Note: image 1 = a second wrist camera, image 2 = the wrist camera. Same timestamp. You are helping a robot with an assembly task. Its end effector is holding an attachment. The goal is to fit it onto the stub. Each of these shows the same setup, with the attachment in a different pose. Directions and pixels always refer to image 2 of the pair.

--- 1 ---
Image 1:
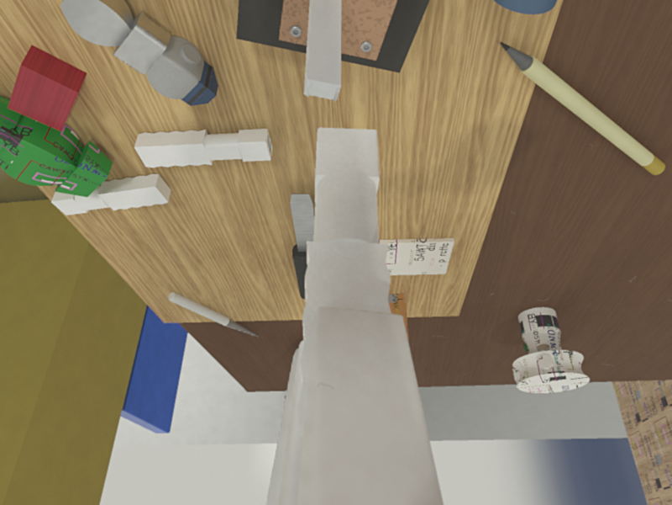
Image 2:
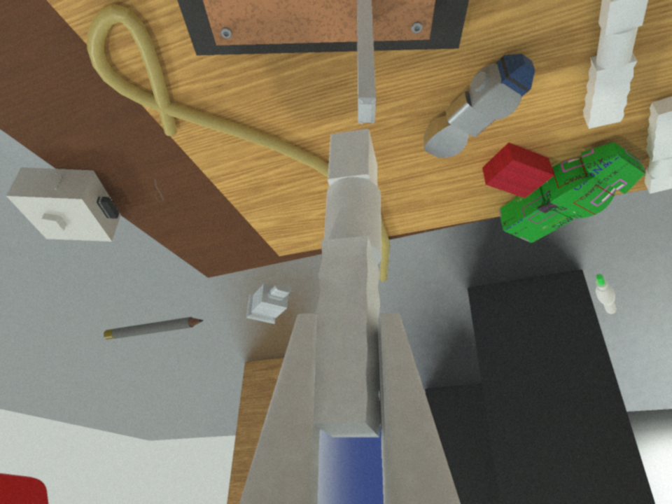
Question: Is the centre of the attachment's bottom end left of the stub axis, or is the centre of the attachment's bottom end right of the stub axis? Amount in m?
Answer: left, 0.003 m
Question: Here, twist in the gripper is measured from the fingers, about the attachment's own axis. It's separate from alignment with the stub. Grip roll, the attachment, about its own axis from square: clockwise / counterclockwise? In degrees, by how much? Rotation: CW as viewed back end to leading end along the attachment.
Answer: counterclockwise, 11 degrees

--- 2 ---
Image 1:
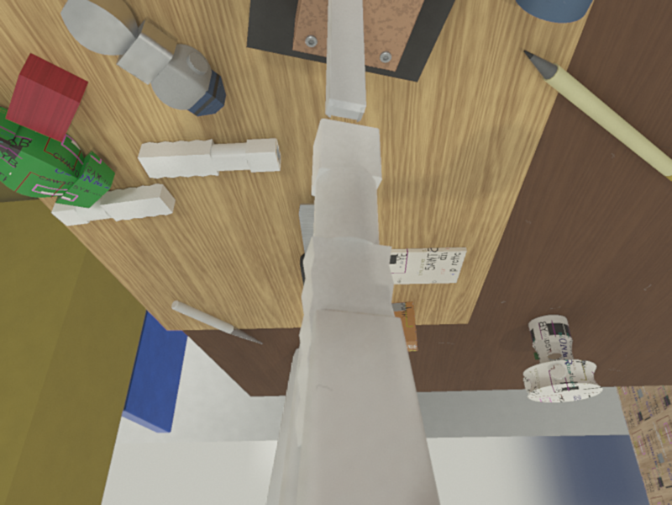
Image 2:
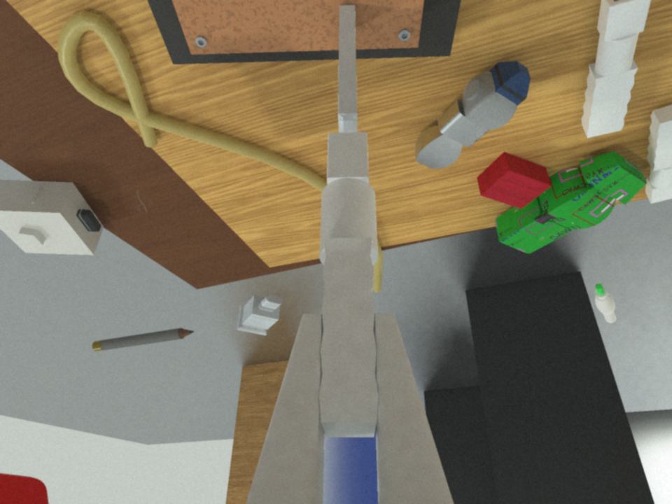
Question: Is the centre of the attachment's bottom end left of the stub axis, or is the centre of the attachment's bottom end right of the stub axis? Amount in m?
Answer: 0.000 m
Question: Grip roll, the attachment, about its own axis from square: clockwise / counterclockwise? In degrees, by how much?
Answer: 0 degrees

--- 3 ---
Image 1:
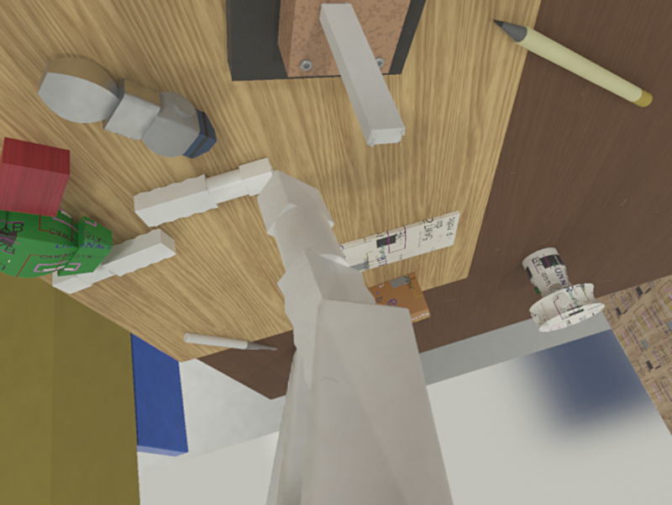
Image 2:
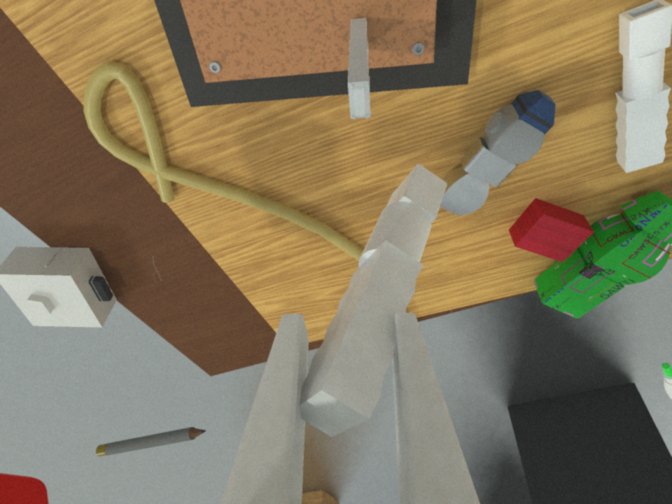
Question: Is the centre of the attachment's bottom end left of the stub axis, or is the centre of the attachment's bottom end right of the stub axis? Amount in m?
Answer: right, 0.013 m
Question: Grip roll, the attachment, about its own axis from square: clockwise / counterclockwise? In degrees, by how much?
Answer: clockwise, 29 degrees

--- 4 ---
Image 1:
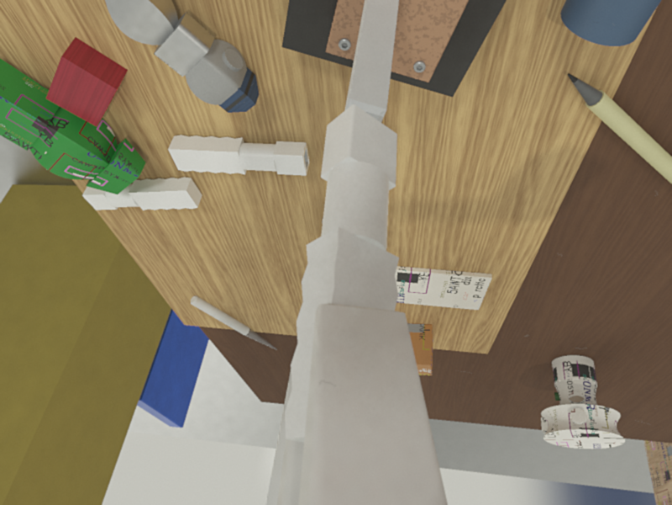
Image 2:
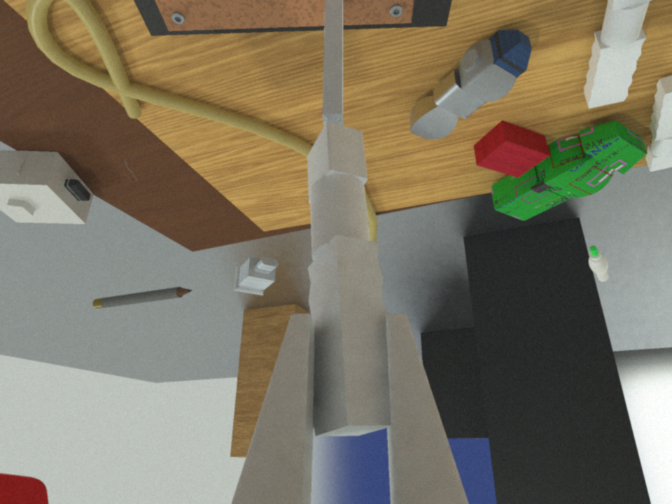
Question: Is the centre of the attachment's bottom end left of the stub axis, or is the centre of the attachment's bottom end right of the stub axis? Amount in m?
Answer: 0.000 m
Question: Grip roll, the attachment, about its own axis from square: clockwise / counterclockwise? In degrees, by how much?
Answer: clockwise, 26 degrees

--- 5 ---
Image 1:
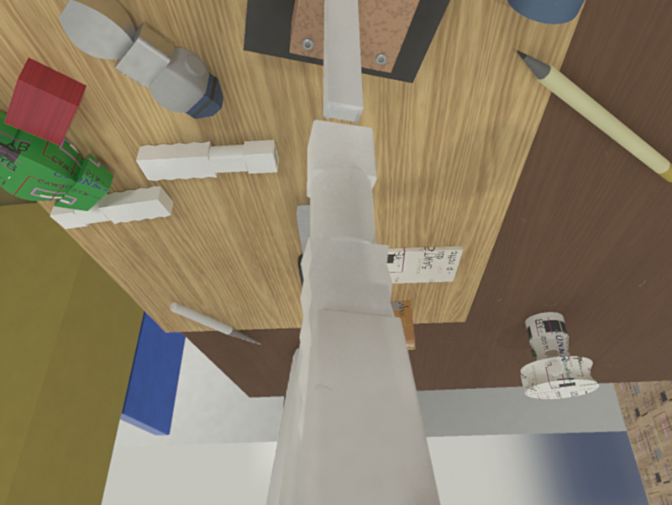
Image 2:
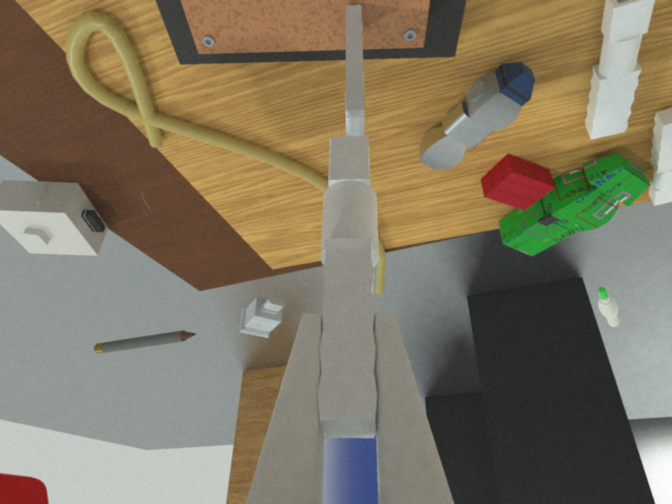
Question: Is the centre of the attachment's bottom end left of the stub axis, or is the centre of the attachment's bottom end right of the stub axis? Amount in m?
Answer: left, 0.001 m
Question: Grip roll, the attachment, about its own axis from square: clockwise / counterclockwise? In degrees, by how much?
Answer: counterclockwise, 1 degree

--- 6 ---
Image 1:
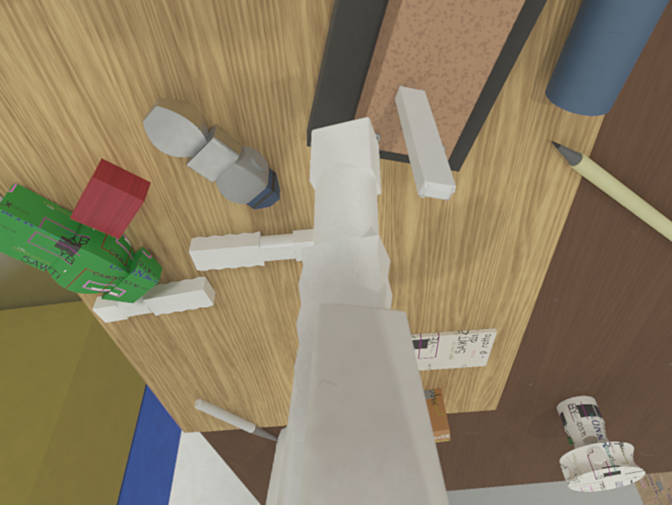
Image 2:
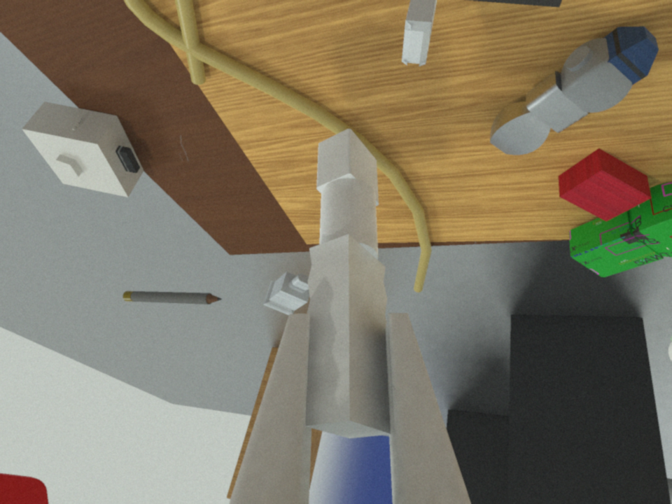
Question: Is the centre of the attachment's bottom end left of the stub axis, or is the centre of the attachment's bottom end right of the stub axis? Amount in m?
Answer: left, 0.009 m
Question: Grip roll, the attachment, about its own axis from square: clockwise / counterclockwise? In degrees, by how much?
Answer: counterclockwise, 31 degrees
